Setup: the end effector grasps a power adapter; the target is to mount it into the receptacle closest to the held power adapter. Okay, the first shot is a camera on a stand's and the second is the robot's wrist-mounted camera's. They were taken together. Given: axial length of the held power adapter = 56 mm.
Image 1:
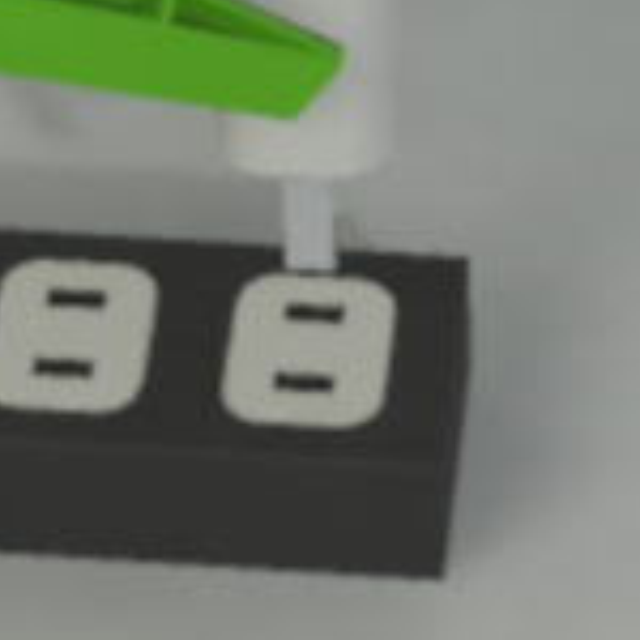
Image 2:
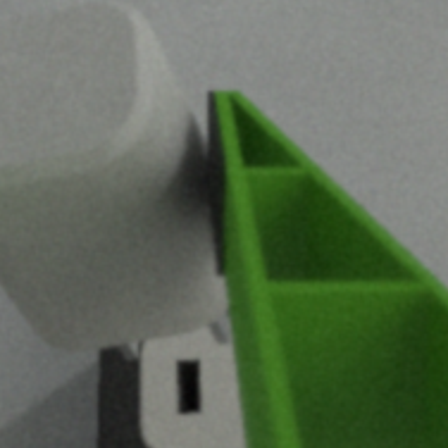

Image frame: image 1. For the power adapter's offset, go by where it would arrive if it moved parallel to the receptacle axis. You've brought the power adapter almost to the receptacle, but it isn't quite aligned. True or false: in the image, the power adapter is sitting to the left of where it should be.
False
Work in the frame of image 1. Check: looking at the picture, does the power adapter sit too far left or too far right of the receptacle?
Too far right
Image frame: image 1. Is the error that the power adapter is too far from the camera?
Yes
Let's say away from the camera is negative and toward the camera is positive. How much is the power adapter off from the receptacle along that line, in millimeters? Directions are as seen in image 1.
-6 mm
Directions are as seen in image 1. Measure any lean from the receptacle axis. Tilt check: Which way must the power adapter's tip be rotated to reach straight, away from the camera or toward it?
The tip must be rotated 12° away from the camera.
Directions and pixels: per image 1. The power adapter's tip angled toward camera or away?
toward
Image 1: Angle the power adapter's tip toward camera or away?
away
